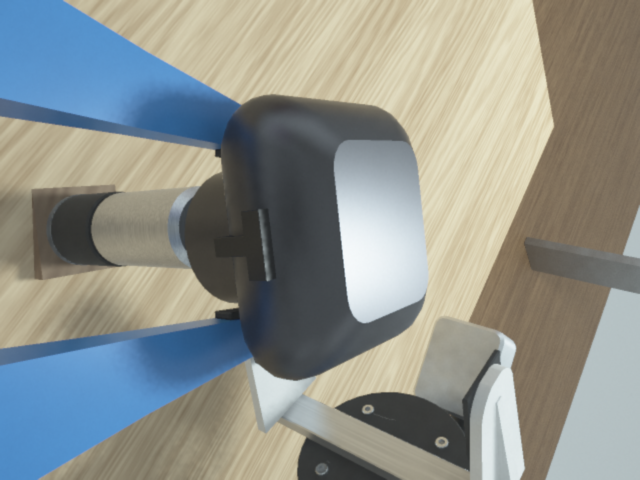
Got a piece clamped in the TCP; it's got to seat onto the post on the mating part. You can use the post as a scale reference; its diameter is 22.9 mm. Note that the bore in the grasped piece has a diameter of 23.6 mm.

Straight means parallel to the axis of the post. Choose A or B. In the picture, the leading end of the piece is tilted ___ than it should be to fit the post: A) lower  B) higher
A
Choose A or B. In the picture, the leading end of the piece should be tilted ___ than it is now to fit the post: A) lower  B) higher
B
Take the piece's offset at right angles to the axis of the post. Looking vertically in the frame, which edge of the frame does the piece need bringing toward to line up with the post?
The top edge
